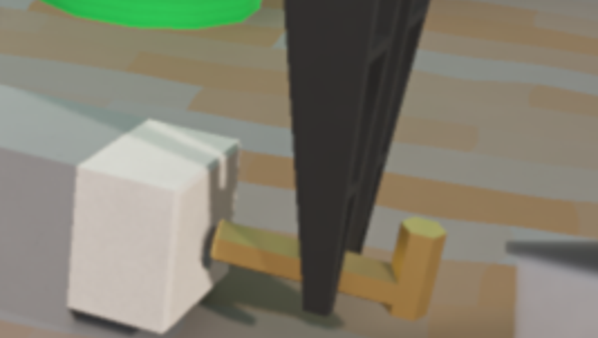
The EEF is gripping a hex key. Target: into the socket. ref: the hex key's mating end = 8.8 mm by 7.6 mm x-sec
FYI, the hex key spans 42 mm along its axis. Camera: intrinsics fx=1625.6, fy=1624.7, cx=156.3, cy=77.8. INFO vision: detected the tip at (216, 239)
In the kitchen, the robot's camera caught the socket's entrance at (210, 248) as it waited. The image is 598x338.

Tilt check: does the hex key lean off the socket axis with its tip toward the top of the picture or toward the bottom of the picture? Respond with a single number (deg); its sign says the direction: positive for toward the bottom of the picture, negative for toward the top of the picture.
0
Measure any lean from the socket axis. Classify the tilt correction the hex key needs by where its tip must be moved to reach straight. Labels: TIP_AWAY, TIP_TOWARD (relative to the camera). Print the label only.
TIP_AWAY
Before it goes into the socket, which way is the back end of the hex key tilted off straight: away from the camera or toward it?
The back end is tilted 12° away from the camera.
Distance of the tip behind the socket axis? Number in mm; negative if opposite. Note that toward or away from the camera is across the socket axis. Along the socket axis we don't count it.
-5
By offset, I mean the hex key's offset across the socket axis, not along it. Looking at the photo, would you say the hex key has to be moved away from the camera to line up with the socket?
Yes
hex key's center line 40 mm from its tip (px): (420, 292)
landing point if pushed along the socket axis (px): (205, 236)
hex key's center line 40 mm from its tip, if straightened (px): (416, 291)
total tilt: 12°
